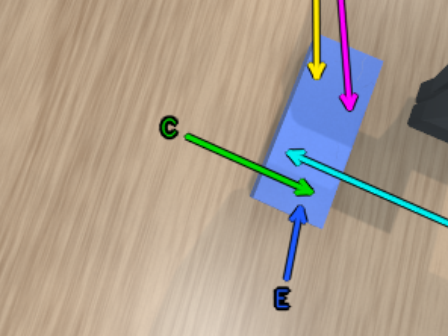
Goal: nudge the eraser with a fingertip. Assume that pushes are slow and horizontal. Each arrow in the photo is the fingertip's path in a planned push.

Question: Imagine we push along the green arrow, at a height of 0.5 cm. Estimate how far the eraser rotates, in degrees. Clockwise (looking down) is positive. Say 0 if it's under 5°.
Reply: -43
